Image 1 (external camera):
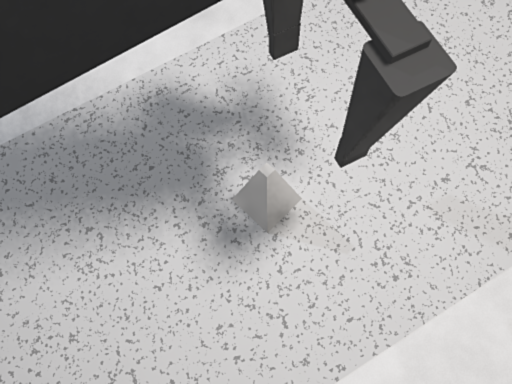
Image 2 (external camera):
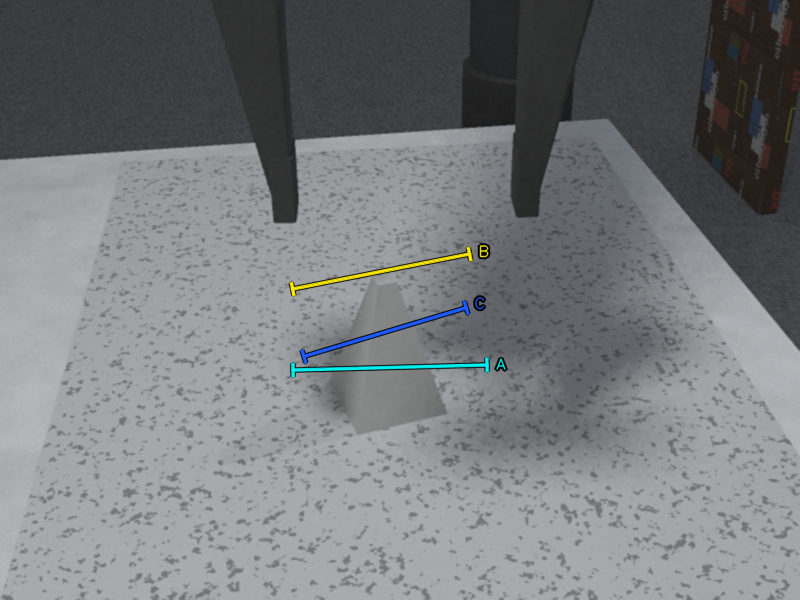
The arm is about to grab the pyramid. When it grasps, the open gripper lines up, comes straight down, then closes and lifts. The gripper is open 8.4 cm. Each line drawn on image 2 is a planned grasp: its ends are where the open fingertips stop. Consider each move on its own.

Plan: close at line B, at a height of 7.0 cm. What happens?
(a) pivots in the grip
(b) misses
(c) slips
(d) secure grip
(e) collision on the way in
b

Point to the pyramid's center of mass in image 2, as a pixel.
(386, 363)

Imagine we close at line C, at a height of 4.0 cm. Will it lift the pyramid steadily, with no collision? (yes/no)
yes
